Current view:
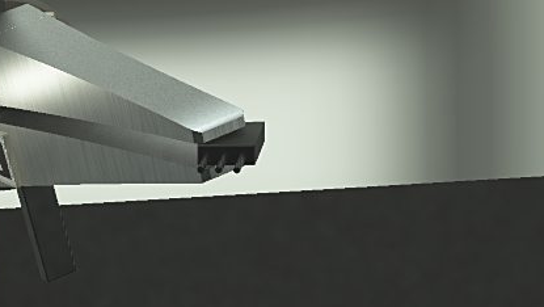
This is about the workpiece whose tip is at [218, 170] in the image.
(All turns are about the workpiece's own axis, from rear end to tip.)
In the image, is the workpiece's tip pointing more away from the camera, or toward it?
Toward
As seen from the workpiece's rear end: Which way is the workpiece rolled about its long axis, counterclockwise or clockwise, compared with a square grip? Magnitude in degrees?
10° counterclockwise
